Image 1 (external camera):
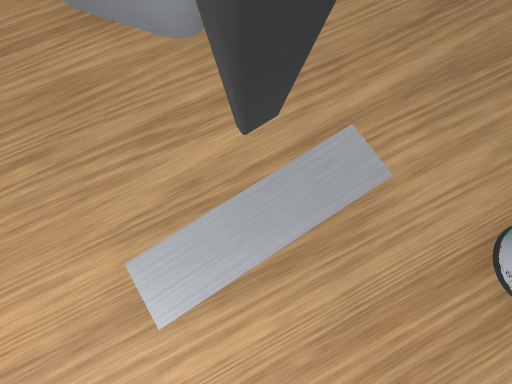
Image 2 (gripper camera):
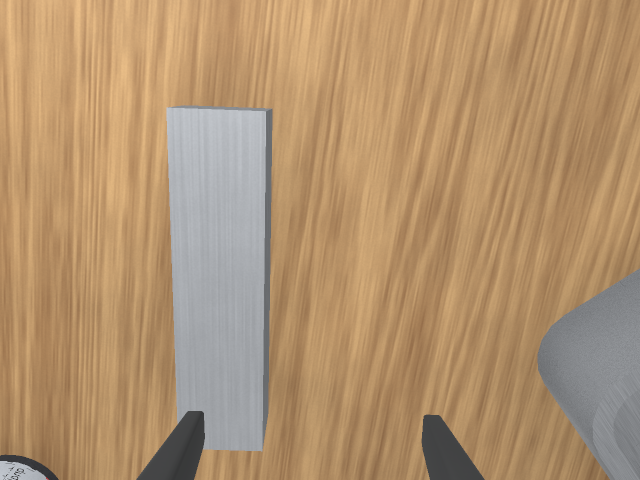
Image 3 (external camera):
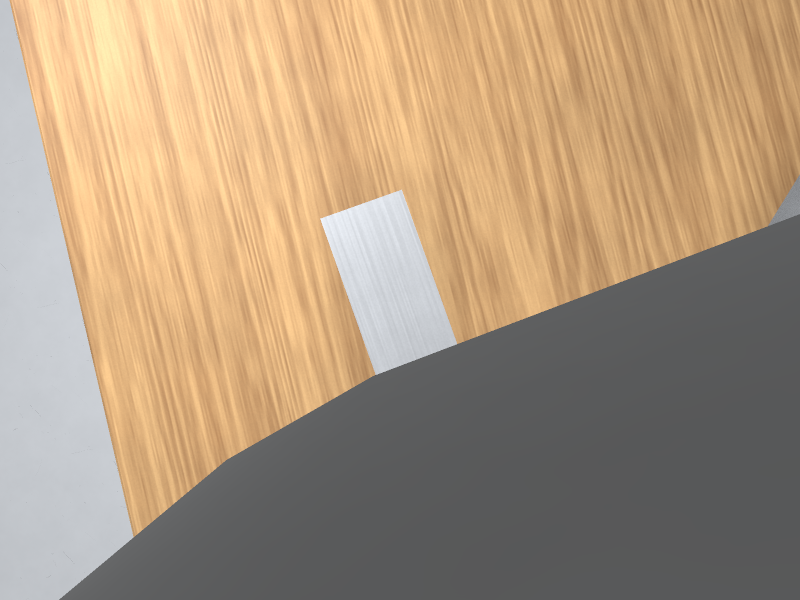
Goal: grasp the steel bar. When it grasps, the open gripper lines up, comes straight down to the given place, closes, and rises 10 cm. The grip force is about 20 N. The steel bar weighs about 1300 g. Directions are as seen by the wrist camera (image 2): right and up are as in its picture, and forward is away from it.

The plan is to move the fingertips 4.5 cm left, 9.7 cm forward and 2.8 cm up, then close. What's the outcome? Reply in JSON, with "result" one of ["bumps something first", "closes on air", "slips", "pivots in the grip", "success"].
{"result": "success"}

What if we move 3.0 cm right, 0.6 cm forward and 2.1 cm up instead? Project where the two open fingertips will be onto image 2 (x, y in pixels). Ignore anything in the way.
(322, 339) and (531, 342)

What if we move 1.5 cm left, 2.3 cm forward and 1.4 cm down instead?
(168, 446) and (355, 449)

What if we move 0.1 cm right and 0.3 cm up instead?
(207, 413) and (425, 417)

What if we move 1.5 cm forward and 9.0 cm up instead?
(215, 86) and (412, 90)

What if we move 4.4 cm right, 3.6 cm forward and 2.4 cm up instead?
(367, 311) and (540, 314)

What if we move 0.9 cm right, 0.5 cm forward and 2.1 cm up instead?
(243, 339) and (454, 342)

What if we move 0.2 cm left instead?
(195, 425) and (413, 429)
